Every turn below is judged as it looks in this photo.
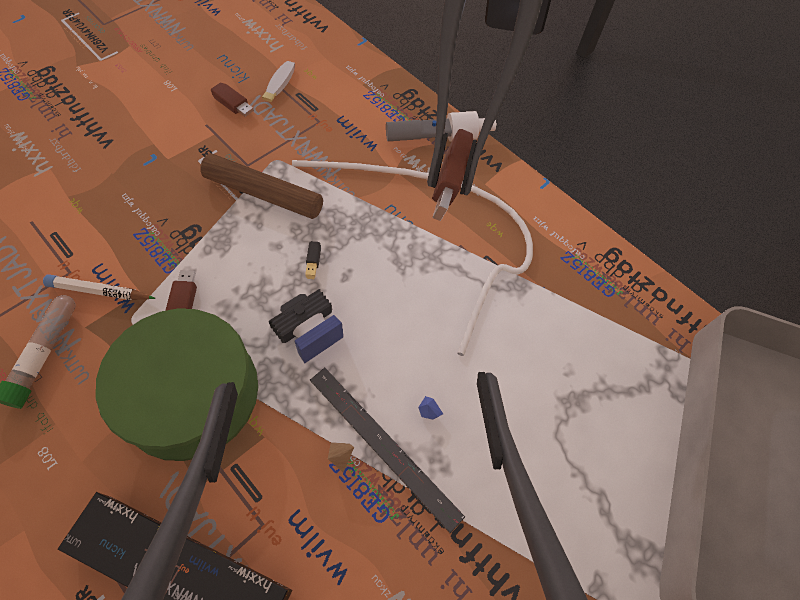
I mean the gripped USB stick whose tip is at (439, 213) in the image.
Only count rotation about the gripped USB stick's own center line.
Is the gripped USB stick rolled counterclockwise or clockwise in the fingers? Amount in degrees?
Clockwise, 12.6°
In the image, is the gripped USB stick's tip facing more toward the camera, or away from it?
Toward
